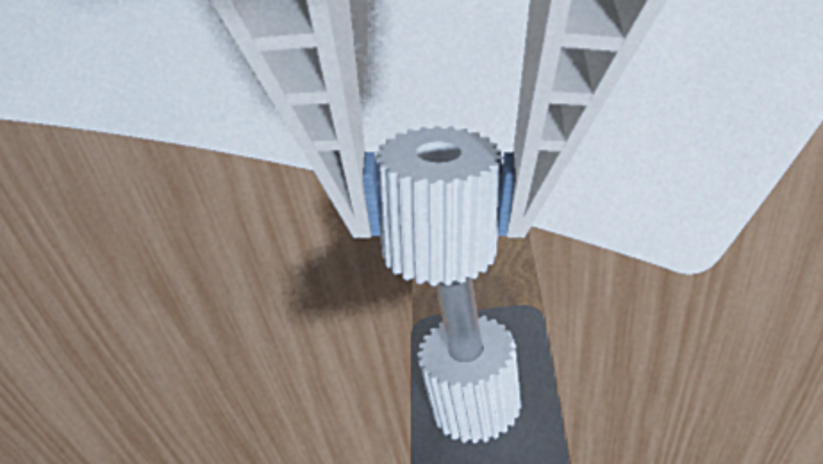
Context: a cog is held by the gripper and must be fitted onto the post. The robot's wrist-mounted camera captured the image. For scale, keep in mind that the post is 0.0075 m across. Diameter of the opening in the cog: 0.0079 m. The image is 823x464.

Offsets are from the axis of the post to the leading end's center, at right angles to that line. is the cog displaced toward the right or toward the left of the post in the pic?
toward the left
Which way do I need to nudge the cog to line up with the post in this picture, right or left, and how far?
Right, 1.7 mm
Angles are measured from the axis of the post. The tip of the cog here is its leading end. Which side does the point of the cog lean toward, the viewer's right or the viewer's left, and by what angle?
The viewer's left, 9°
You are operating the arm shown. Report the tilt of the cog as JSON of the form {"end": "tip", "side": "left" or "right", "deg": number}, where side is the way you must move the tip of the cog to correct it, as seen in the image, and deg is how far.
{"end": "tip", "side": "right", "deg": 9}
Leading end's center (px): [438, 249]
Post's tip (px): [452, 274]
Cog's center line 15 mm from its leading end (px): [438, 182]
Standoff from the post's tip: 7.1 mm
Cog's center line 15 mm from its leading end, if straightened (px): [426, 185]
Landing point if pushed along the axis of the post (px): [444, 276]
